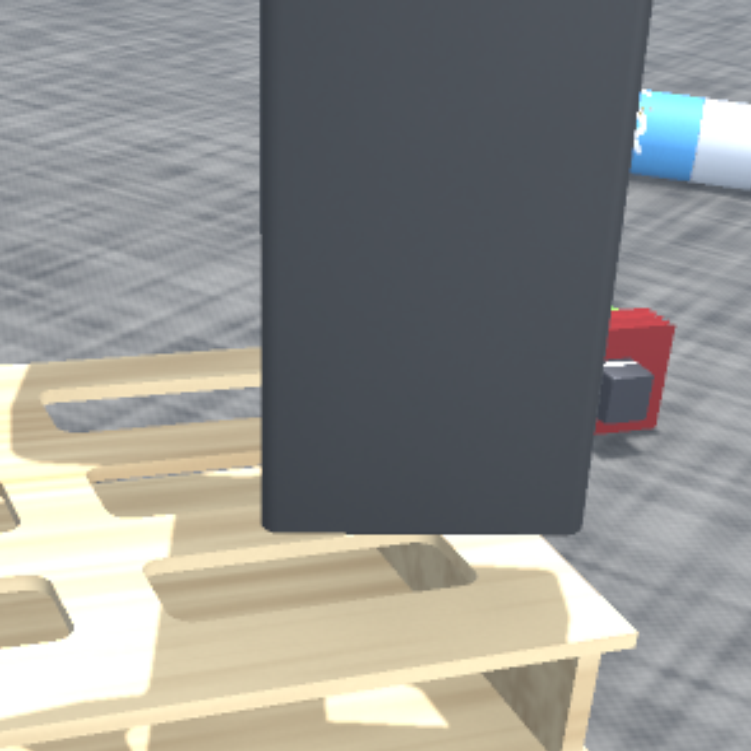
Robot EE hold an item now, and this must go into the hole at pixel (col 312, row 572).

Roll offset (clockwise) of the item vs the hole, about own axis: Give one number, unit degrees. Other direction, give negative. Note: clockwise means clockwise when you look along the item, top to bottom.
20

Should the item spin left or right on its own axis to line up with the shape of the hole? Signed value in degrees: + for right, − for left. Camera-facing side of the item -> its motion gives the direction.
20

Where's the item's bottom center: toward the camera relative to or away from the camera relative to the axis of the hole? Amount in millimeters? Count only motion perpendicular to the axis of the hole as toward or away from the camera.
1 mm away

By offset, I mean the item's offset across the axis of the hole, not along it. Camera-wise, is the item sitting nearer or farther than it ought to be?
farther

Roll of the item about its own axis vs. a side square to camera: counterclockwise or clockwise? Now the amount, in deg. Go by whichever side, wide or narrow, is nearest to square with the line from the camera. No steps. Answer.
6° counterclockwise

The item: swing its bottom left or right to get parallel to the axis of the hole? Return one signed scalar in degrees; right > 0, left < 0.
-3

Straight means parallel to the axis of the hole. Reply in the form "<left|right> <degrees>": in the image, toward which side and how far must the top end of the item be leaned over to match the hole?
right 3

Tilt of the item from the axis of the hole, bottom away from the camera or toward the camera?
away
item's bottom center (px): [419, 507]
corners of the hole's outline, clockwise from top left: [136, 561], [433, 525], [485, 582], [174, 625]
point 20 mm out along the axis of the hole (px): [324, 413]
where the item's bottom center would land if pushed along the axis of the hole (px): [411, 576]
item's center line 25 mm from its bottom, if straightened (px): [443, 296]
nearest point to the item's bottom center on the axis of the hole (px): [317, 501]
